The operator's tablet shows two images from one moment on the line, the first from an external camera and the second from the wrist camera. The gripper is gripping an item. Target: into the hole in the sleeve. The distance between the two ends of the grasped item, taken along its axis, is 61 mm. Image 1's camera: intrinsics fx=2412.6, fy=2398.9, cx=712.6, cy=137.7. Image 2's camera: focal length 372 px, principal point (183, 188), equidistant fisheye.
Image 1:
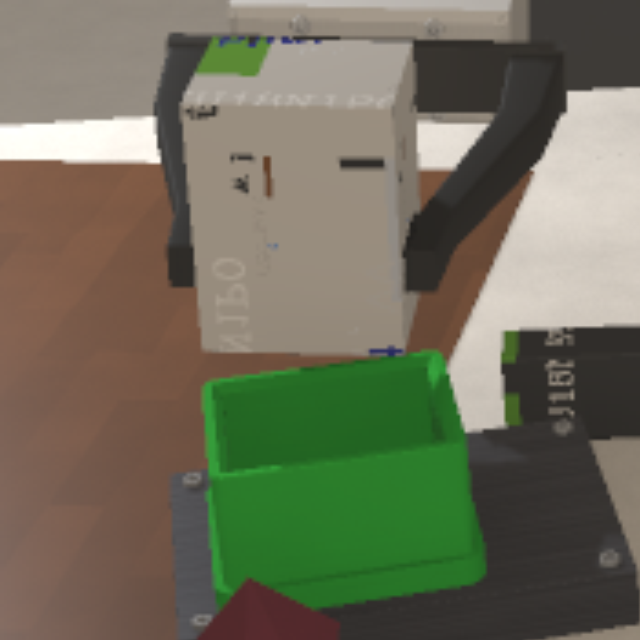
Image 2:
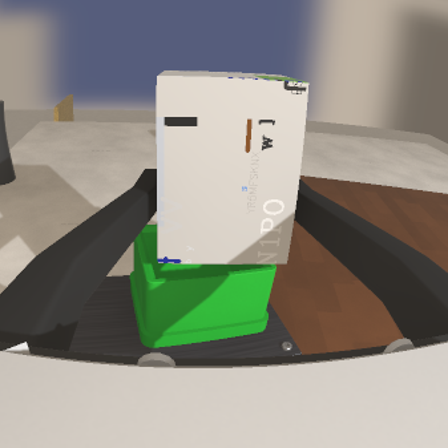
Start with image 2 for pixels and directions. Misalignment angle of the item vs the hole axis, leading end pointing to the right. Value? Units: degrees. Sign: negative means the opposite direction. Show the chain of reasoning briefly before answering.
Leading end at (219, 240)
50 mm back along its center line: (226, 108)
If it were straight, that would be at (235, 109)
The difference has a component of 8.3 px to the left
At about 3.0 px/mm, that's 8.3 / 3.0 = 2.8 mm
Its top leans asin(2.8 / 50) = 3° that way, so its leading end points to the right
=> 3
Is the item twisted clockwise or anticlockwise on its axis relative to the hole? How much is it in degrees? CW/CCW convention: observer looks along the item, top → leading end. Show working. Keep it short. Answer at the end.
Across its leading end, its midline runs from (161, 239) to (276, 240)
Matched to the hole, that would run from (161, 246) to (272, 234)
So it's rolled about 14° clockwise
=> 14° clockwise
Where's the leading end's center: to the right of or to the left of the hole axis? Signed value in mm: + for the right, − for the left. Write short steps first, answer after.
Leading end at (219, 240), hole at (201, 246)
Gap along the axis ≈ 14.8 mm
Pushed straight in, it lands at (215, 271)
Its miss has a component of 16.9 px to the right
Scale that way ≈ 2.37 px/mm
Offset = 16.9 / 2.37 = 7.1 mm
=> 7.1
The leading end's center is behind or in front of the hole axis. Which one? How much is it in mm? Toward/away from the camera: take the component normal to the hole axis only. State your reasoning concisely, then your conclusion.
Image 2: leading end at (219, 240), hole at (201, 246)
Image 1: leading end at (315, 315), hole at (331, 411)
Let g be the gap along the axis, d the offset away from image 2's camera, and s the offset to the right in image 2
s ≈ 7.1 mm
In image 2 it looks 3.0 mm out along the axis: 0.85 g + 0.53 d - 0.01 s = 3.0
In image 1 it looks 22.2 mm out along the axis: 0.87 g - 0.46 d + 0.16 s = 22.2
Solving: g = 14.8 mm, d = -17.9 mm
=> 17.9 mm in front
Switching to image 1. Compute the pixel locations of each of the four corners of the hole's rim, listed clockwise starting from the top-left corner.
(220, 386), (425, 359), (446, 436), (228, 467)
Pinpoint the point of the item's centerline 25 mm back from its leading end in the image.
(309, 218)
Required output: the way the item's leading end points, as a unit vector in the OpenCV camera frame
[-0.02, 0.89, 0.45]
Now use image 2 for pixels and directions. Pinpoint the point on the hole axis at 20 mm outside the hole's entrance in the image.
(205, 206)
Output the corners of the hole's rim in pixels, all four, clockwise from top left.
(142, 229), (236, 223), (266, 264), (156, 275)
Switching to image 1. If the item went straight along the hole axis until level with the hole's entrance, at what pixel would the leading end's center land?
(321, 371)
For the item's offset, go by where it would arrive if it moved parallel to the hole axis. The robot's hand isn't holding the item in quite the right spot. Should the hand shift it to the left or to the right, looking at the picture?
It should shift it to the right.
